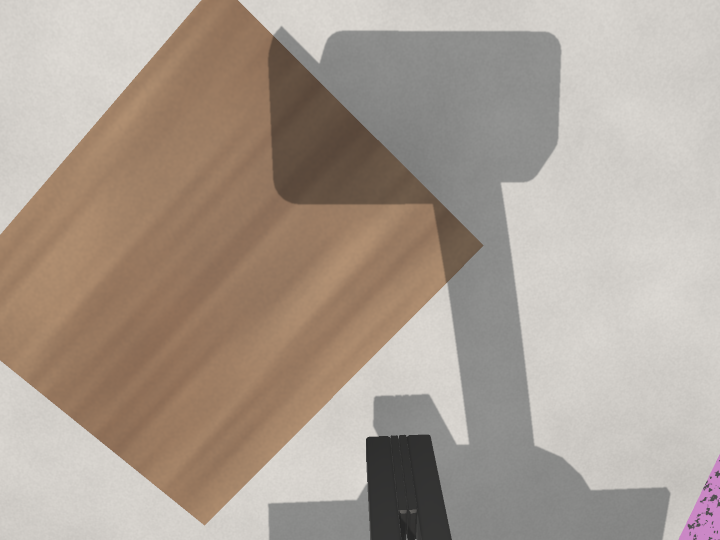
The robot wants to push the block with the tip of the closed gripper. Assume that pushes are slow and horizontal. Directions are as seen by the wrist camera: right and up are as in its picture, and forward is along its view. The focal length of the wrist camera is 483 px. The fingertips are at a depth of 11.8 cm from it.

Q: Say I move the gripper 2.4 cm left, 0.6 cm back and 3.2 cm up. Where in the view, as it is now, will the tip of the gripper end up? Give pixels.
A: (297, 319)

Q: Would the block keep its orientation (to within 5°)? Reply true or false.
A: true
